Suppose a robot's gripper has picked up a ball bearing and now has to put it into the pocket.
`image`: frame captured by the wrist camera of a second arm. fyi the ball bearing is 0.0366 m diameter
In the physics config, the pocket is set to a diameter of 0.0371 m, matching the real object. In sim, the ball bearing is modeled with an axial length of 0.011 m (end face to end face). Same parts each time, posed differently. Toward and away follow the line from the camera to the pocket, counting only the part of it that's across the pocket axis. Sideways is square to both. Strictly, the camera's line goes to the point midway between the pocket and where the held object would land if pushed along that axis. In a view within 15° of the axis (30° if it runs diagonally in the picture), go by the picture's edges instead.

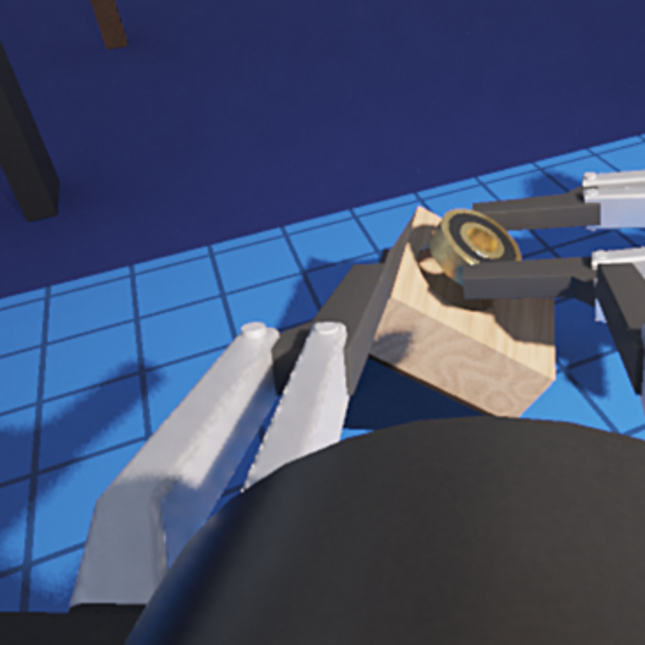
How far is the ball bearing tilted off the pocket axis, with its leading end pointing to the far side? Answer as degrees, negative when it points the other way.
+1
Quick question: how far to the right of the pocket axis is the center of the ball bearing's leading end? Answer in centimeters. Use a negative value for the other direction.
-0.08
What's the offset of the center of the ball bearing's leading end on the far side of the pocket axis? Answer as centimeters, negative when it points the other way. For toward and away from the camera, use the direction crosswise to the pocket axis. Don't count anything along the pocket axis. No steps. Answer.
-0.22
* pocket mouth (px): (458, 276)
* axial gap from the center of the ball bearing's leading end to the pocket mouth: 1.14 cm

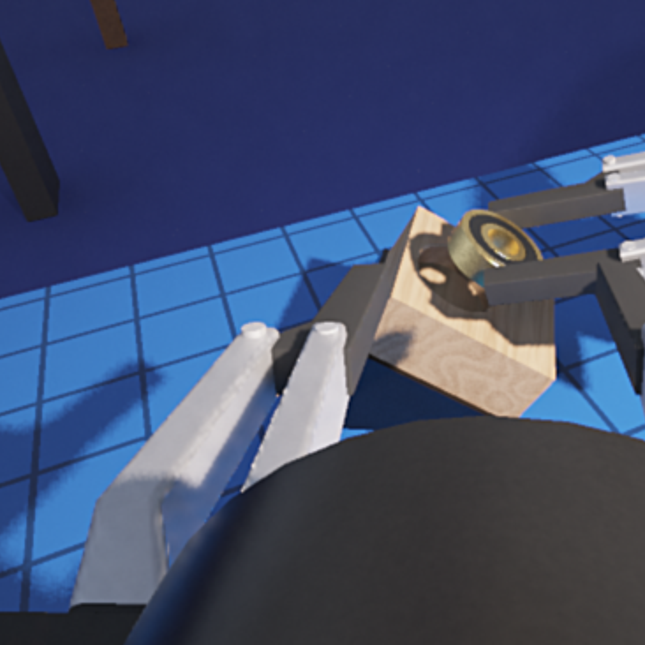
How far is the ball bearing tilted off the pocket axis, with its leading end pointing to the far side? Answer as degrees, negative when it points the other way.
-2
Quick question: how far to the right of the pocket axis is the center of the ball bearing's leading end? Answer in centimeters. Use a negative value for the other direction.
+0.62
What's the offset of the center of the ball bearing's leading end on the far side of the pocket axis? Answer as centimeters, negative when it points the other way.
-1.23
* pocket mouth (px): (458, 276)
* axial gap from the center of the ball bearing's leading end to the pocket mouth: 2.19 cm

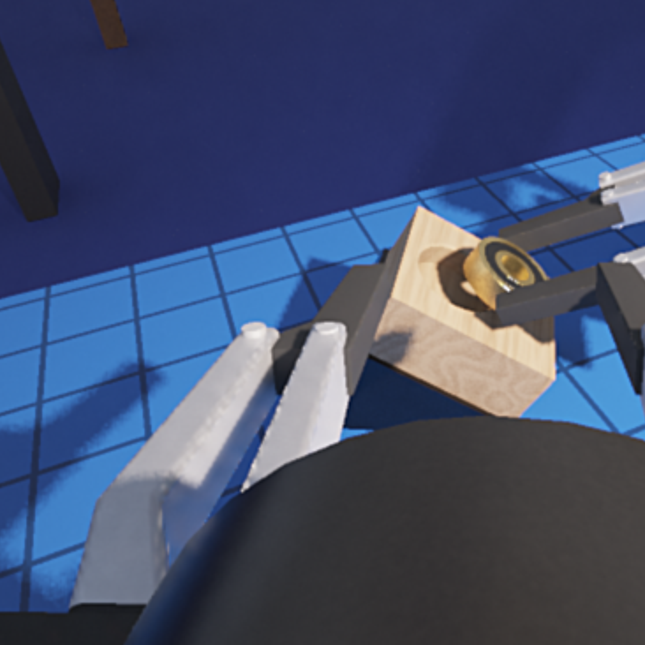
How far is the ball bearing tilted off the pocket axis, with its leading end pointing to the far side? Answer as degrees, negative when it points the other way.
-3
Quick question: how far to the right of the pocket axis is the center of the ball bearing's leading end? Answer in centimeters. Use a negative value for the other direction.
+1.63
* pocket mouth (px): (458, 276)
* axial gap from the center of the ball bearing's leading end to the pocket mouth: 0.47 cm

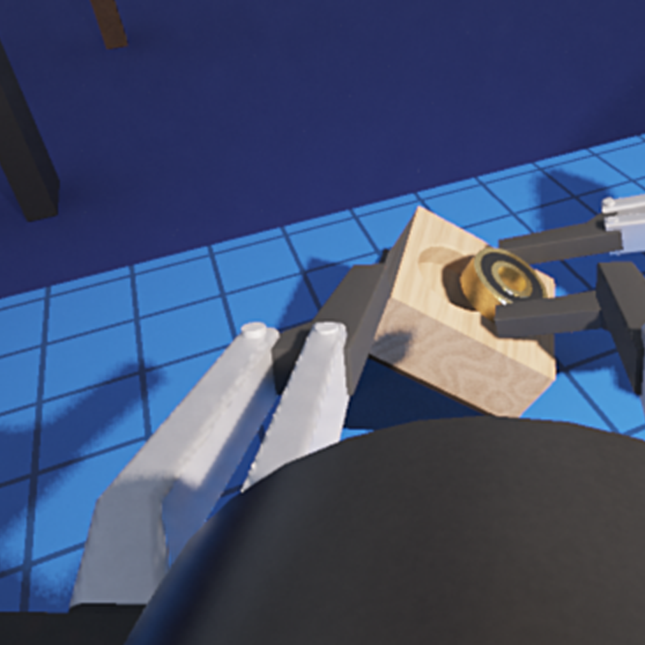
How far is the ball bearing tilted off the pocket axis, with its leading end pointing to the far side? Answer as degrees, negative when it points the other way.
0
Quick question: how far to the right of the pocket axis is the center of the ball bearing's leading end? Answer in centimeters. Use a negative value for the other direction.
+1.84
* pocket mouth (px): (458, 276)
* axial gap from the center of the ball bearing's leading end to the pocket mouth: 0.02 cm

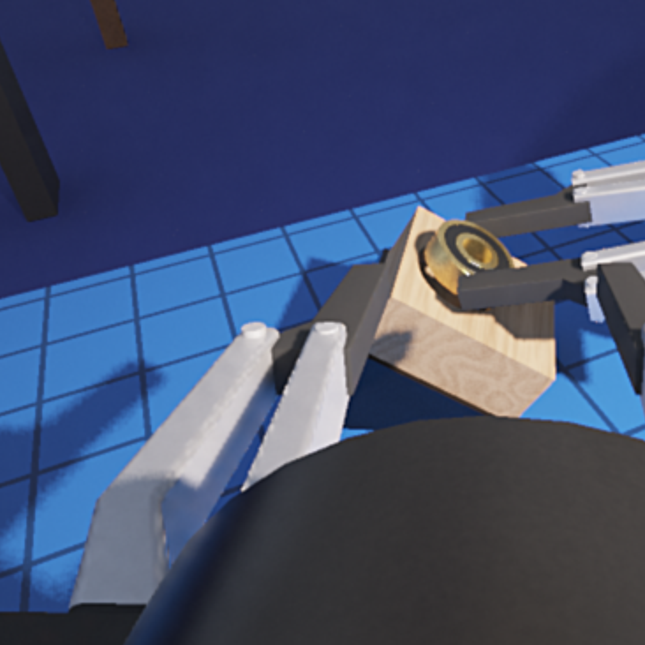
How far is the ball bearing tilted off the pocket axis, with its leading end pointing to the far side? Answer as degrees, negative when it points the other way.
0
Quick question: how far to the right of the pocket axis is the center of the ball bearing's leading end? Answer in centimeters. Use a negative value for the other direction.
0.00
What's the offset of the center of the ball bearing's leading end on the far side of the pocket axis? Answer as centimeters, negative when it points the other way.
0.00
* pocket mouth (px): (458, 276)
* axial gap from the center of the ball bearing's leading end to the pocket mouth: 0.46 cm

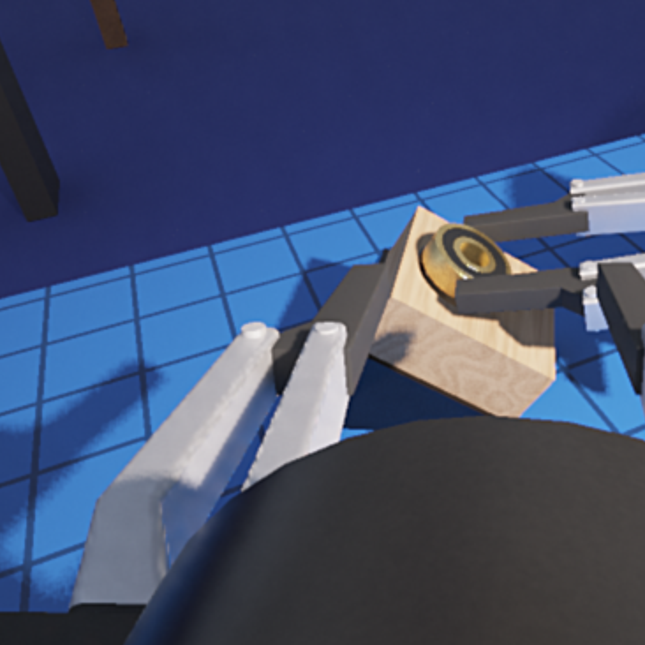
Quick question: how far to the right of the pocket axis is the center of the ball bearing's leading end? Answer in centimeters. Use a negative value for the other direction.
-0.01
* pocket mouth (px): (458, 276)
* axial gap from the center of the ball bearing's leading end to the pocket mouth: 0.24 cm

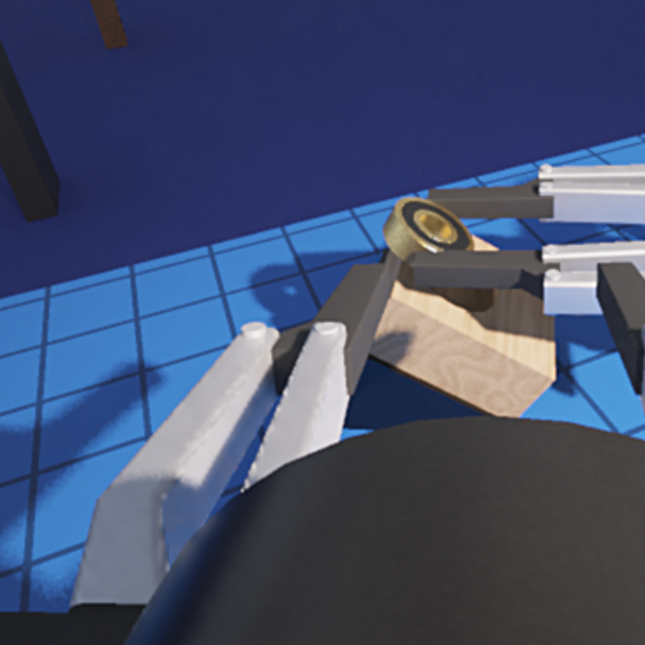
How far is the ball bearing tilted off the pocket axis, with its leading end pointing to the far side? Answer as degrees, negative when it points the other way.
-4
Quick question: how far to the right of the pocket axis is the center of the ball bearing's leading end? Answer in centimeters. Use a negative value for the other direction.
-1.92
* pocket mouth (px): (458, 276)
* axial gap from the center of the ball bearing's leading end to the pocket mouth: 0.54 cm
